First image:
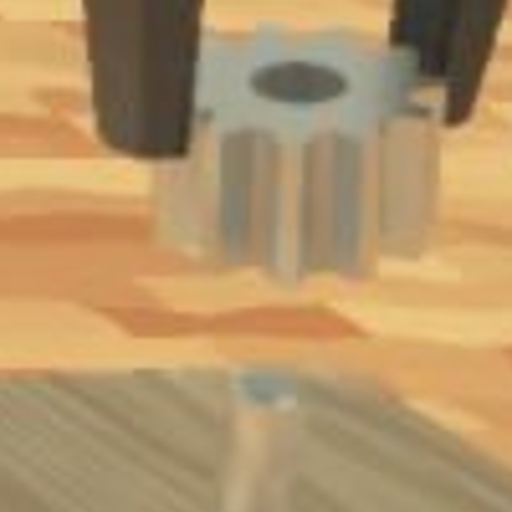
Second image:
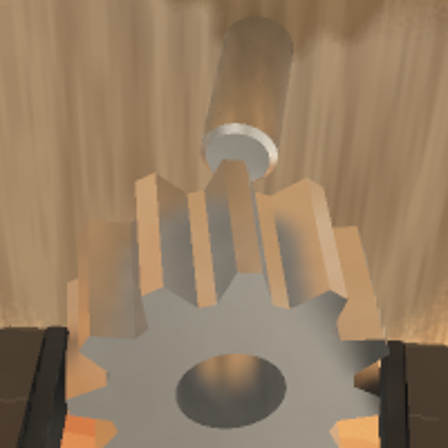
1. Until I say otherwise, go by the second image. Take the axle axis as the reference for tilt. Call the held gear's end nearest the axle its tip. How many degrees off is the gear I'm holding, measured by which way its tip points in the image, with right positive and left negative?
-11°

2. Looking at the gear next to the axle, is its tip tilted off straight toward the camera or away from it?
Its tip is tilted off away from the camera.

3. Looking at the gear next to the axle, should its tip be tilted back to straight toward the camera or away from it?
Its tip should be tilted back toward the camera.

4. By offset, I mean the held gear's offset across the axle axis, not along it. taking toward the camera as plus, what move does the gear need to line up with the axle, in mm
+1 mm

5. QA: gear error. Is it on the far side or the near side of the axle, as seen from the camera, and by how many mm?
Far side, 1 mm

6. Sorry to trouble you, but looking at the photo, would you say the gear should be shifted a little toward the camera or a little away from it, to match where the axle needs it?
toward
